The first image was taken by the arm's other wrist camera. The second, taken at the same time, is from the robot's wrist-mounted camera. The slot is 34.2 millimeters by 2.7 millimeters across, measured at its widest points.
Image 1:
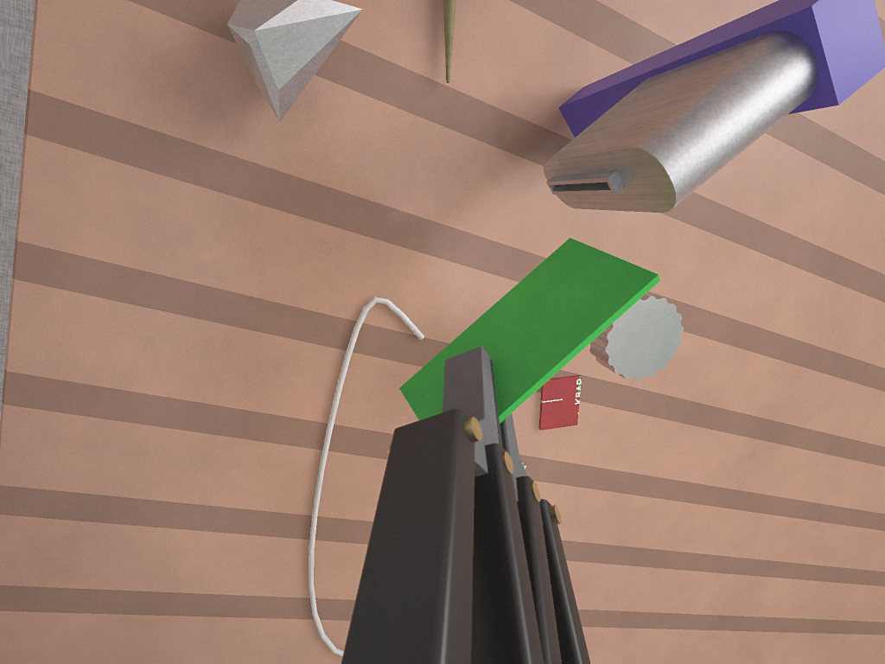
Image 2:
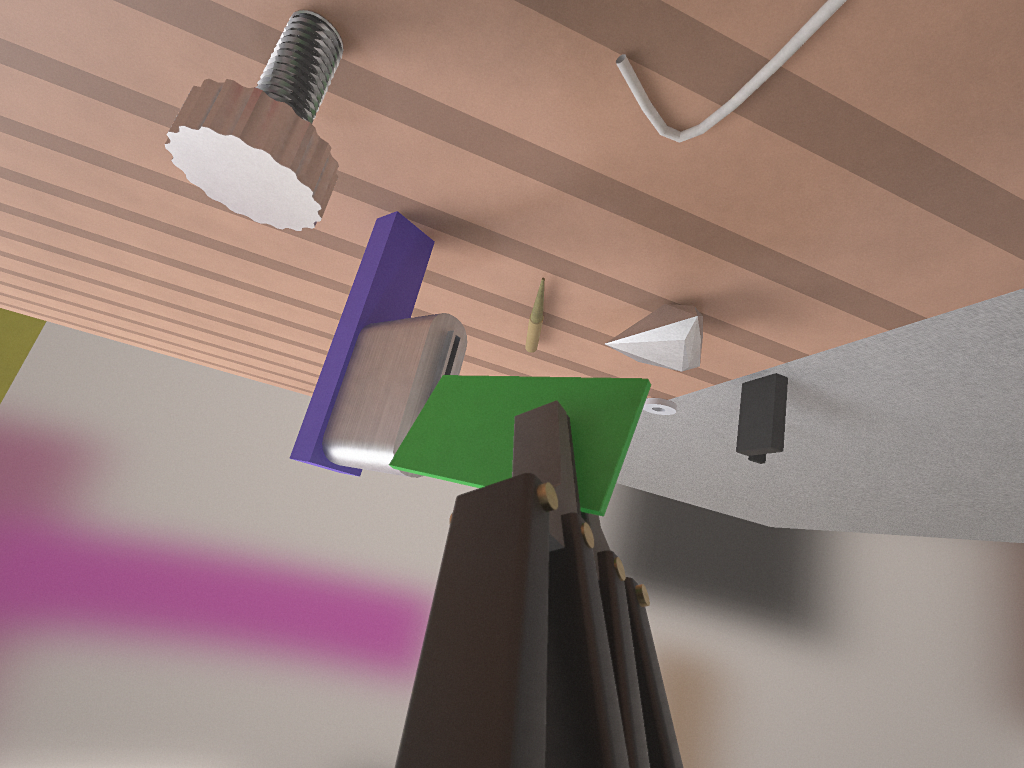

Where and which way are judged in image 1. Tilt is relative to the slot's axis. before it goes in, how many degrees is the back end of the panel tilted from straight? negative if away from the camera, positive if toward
+2°
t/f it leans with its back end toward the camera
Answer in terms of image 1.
true
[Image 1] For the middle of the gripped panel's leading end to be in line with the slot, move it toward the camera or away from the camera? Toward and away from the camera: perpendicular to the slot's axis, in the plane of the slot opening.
Away
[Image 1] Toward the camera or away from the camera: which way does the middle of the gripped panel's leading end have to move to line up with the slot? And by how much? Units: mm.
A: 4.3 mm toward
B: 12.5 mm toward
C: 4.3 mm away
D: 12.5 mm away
D
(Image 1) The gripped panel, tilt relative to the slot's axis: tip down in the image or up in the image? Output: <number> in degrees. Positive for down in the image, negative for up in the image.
-2
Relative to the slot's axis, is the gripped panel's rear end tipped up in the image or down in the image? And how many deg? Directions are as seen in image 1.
2° down
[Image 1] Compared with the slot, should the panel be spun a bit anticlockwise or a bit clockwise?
anticlockwise
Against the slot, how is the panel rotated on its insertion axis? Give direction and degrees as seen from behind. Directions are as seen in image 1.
Clockwise 16°
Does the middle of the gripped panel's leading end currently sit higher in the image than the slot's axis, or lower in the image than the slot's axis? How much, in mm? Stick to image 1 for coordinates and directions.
22.5 mm lower
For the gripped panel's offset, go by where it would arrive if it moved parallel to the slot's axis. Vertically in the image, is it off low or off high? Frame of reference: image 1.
Low
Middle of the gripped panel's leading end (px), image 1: (610, 256)
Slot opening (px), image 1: (576, 187)
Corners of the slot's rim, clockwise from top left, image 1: (549, 185), (606, 182), (611, 190), (553, 191)
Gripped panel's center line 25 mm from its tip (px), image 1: (545, 314)
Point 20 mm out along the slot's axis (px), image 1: (527, 227)
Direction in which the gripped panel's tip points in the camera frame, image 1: [0.75, -0.66, 0.02]
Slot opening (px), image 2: (446, 378)
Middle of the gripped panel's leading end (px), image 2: (418, 419)
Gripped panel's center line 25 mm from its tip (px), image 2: (475, 426)
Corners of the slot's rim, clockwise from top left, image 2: (455, 334), (460, 337), (436, 425), (430, 422)
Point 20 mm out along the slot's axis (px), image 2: (487, 377)
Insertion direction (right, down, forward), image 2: [-0.77, 0.01, 0.63]
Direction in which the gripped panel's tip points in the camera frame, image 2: [-0.75, -0.02, 0.66]
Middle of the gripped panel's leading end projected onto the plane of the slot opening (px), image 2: (396, 418)
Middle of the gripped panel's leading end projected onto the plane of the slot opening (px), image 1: (640, 232)
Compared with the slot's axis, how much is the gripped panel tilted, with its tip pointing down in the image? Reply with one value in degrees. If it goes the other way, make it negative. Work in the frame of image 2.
-2
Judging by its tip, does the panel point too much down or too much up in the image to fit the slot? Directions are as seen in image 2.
up
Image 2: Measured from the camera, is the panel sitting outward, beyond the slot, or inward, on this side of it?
Inward
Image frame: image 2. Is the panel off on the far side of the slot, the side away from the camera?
No
